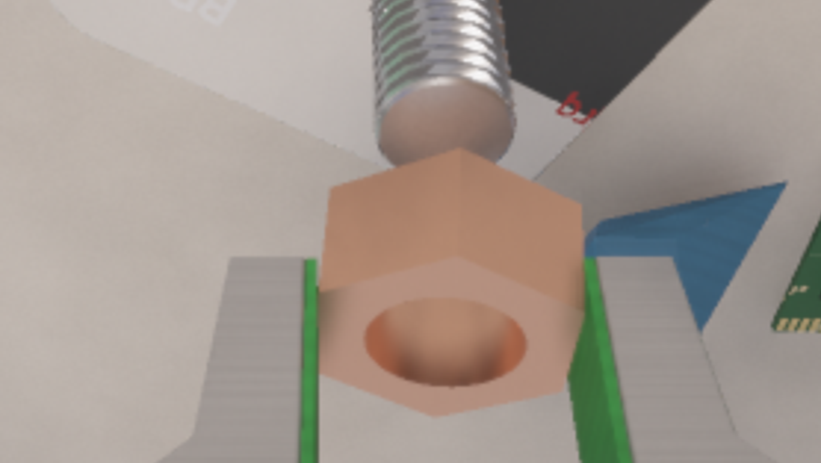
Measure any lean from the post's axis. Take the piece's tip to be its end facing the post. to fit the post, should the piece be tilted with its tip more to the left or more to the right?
left

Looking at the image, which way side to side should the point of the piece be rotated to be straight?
Left

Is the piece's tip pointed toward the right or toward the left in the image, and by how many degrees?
Toward the right, 5.2°

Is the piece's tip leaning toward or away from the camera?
It's leaning toward the camera.

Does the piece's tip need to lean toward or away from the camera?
It needs to lean away from the camera.

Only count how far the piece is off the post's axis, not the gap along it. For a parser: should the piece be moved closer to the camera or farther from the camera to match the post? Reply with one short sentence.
It should be moved closer to the camera.

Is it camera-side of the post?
No.
